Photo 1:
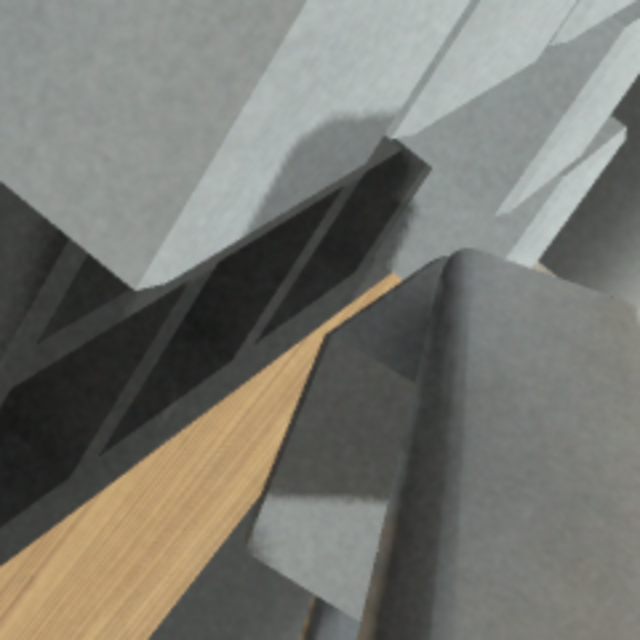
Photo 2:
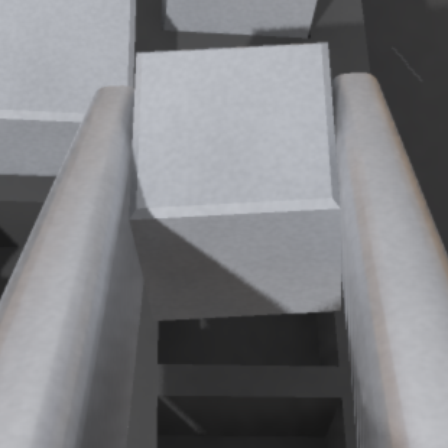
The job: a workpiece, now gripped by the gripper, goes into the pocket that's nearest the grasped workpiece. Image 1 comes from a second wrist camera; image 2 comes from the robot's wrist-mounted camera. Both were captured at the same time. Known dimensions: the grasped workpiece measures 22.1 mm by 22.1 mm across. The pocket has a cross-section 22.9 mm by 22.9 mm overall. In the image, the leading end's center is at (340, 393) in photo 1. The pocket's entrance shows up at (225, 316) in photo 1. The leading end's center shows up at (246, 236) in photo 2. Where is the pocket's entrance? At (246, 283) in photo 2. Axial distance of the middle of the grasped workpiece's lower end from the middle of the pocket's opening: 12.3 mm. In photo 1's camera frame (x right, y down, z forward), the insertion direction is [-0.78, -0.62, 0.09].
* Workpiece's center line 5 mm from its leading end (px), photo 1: (389, 421)
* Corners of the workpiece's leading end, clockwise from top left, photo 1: (324, 334), (430, 261), (354, 442), (244, 534)
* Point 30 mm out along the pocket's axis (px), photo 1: (492, 532)
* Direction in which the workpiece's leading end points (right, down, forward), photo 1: [-0.86, -0.48, 0.19]
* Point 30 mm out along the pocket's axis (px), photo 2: (279, 151)
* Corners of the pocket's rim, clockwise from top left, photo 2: (159, 206), (325, 211), (339, 366), (157, 364)
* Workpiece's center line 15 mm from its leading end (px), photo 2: (238, 170)
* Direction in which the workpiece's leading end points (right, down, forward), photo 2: [0.03, 0.65, 0.76]
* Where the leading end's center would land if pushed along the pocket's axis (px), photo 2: (234, 286)
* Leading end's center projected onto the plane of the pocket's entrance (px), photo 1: (231, 304)

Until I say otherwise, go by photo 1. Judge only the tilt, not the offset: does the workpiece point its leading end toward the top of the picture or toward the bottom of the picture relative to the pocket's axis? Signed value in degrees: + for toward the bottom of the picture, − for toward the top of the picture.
8.1

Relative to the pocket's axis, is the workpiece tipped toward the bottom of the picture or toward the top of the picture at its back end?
Up

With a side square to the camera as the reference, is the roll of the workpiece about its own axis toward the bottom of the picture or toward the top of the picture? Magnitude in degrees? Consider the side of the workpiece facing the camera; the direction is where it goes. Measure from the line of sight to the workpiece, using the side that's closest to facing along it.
31.8° down

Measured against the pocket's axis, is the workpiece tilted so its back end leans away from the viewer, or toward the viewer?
Toward

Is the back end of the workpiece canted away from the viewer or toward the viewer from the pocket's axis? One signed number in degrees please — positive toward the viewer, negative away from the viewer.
7.1

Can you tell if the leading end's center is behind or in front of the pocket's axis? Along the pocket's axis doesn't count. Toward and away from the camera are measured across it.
In front
